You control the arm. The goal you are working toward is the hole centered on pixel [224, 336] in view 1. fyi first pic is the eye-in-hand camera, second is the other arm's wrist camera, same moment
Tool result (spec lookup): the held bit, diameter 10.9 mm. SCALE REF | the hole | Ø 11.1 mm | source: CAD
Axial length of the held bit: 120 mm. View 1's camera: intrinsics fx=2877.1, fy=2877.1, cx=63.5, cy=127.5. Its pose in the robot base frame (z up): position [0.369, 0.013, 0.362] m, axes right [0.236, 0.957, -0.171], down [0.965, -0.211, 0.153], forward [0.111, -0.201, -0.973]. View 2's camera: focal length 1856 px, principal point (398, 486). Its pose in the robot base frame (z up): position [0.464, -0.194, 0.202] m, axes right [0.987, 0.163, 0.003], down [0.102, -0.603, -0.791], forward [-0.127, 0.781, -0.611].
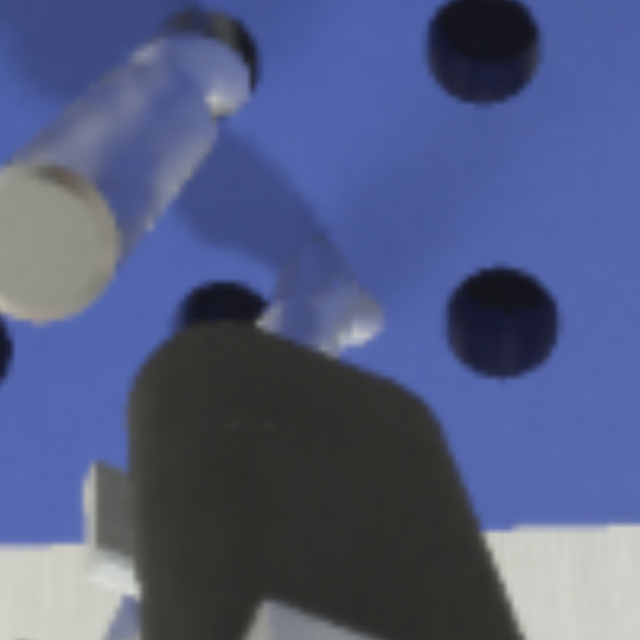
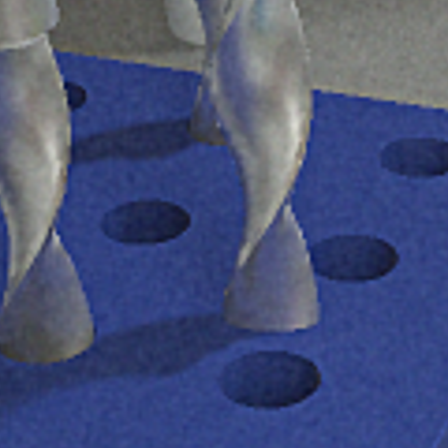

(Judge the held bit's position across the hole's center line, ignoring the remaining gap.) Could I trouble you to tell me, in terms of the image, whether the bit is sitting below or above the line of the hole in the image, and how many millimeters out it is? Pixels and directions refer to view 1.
Above, 5 mm

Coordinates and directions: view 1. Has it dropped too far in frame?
No

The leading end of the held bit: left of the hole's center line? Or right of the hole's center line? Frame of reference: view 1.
right

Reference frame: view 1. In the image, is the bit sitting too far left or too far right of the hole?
Right

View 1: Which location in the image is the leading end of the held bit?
(334, 289)

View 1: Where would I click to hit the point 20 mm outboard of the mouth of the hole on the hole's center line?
(199, 385)

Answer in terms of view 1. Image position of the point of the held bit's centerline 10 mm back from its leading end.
(325, 311)

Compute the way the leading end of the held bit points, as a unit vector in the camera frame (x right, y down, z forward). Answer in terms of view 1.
[0.17, -0.15, 0.97]

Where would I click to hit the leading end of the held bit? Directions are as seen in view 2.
(270, 319)

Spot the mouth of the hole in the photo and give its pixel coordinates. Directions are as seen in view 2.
(269, 379)

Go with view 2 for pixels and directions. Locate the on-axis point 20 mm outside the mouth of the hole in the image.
(261, 215)

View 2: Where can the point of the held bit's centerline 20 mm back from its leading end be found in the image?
(263, 159)

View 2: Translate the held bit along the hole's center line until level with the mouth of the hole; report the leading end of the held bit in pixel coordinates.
(271, 320)

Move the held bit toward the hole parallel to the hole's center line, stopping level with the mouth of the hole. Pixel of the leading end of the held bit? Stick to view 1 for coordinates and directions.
(334, 289)
